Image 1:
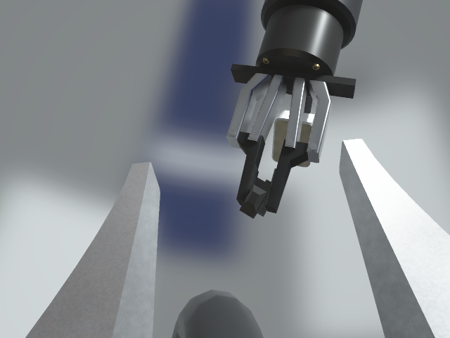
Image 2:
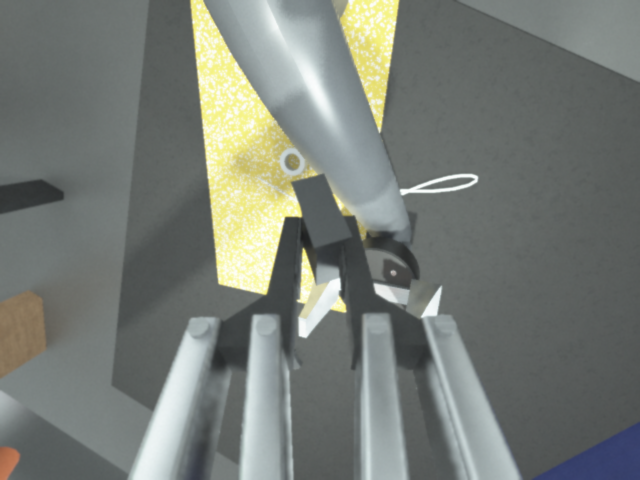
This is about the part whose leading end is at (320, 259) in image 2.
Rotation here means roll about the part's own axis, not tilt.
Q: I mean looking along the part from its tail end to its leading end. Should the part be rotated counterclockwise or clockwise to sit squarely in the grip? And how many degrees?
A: Clockwise, 18°
